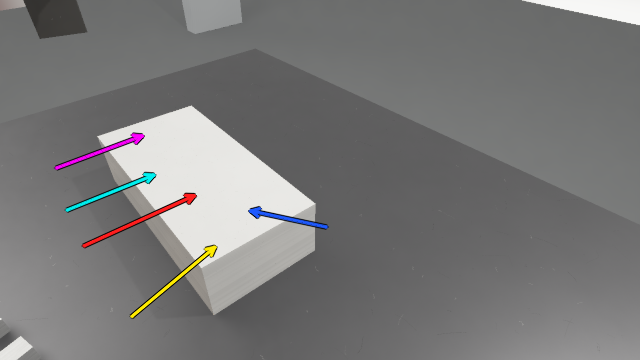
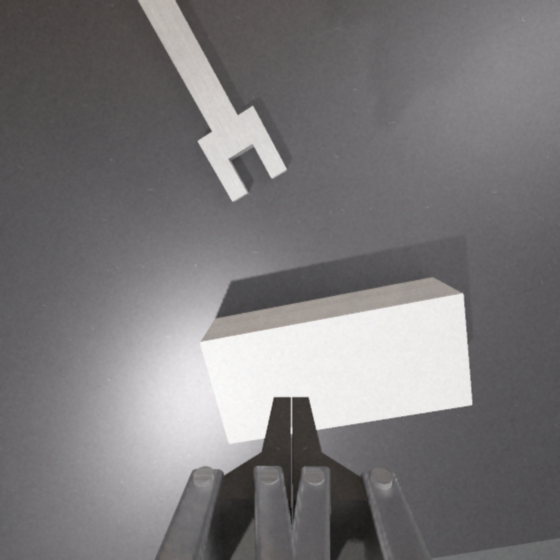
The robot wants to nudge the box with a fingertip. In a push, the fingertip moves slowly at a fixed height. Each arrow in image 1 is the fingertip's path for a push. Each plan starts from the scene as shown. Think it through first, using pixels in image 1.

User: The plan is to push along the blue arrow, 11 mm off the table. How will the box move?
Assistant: Center of mass: [200, 190]
Path: [326, 227] to [250, 210]
Looking along the push, its line passes 2 mm right of the center of mass.
The fingertip meets that side 57° from head-on, so it slides along it, and the force ends up left of the center of mass.
That turns it clockwise.
Answer: It slides, and turns clockwise by about 10° (seen from above).

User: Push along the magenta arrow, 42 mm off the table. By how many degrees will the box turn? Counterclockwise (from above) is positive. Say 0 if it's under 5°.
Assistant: Center of mass: [200, 190]
Path: [56, 168] to [141, 136]
Looking along the push, its line passes 84 mm left of the center of mass.
Pushing on the left turns it clockwise.
Answer: -18

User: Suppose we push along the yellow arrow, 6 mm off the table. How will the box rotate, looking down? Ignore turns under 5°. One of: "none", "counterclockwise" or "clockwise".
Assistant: Center of mass: [200, 190]
Path: [131, 316] to [214, 247]
Looking along the push, its line passes 41 mm right of the center of mass.
Pushing on the right turns it counterclockwise.
Answer: counterclockwise
